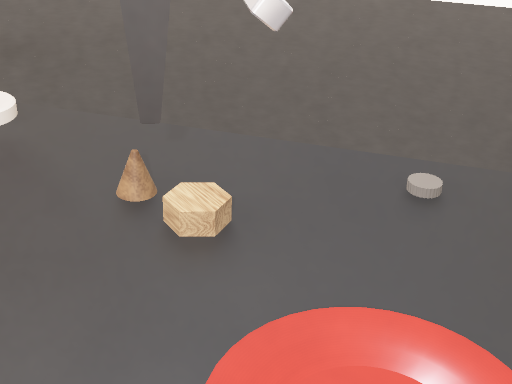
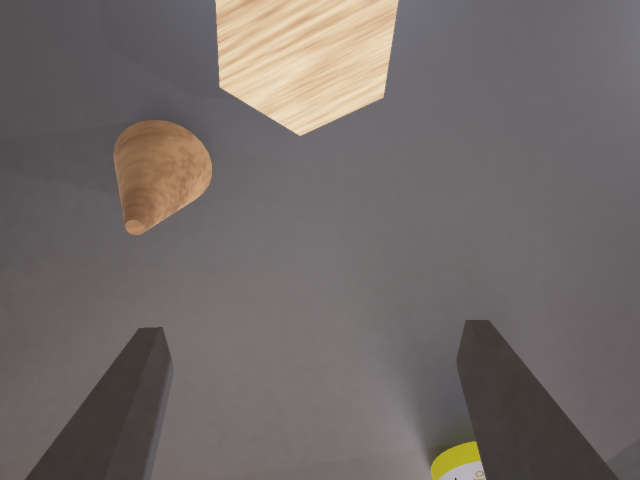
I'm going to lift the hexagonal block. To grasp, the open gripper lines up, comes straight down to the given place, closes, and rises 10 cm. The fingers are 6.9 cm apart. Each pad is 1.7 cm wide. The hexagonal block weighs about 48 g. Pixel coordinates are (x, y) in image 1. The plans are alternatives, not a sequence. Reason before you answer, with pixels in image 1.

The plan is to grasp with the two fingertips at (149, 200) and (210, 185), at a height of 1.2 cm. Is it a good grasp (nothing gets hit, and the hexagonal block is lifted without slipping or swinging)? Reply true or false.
Way in: clear.
The fingers overlap it by 1.5 cm from their tips.
They only catch its edge, so the first finger pushes it aside.
Answer: false

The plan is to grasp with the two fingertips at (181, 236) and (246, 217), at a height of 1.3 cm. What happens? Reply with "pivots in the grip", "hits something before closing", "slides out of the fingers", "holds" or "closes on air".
Way in: clear.
The fingers overlap it by 1.4 cm from their tips.
They meet a corner or a slope.
That's too steep for friction to hold.
Answer: slides out of the fingers

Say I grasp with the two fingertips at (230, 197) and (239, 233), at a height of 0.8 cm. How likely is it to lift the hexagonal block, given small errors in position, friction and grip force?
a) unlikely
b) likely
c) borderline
Way in: clear.
The fingers overlap it by 1.9 cm from their tips.
They meet a corner or a slope.
That's too steep for friction to hold.
Answer: a
